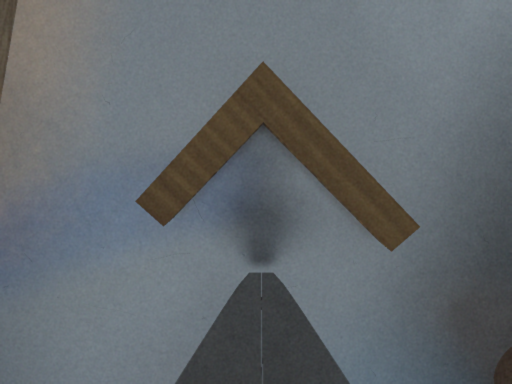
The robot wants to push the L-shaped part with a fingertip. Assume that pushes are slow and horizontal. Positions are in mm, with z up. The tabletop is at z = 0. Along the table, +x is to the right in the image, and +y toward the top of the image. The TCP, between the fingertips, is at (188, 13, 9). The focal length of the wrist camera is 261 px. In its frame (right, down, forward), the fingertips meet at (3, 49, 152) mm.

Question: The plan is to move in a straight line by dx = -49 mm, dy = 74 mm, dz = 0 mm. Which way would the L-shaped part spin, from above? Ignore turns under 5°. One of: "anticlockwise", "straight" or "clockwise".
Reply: clockwise

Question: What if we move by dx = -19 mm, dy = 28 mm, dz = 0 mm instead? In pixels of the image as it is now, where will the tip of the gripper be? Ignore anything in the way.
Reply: (227, 230)

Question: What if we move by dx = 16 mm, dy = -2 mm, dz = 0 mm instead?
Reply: (288, 279)
